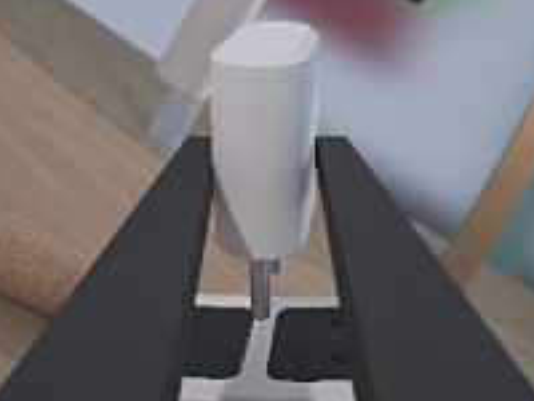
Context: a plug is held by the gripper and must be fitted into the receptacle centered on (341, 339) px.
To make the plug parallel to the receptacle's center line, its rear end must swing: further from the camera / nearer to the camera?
Further
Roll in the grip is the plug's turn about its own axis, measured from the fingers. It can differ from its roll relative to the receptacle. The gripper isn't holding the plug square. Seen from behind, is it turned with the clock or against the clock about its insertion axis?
It's turned with the clock.
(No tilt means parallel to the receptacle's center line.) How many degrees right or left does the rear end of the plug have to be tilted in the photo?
2° left.
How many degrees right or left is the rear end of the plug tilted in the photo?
2° right.
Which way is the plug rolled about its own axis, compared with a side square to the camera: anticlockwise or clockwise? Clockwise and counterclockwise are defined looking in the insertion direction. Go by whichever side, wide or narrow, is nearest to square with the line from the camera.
Clockwise
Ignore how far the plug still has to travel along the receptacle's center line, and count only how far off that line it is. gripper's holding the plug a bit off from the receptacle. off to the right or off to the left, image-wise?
to the left
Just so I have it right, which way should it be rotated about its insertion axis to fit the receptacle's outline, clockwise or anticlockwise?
Anticlockwise
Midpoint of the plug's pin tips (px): [268, 292]
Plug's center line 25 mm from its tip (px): [268, 196]
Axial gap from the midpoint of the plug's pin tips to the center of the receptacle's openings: 12 mm
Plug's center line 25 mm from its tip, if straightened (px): [265, 187]
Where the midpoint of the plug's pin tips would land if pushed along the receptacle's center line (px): [269, 338]
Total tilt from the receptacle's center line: 13°
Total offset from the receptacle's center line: 17 mm
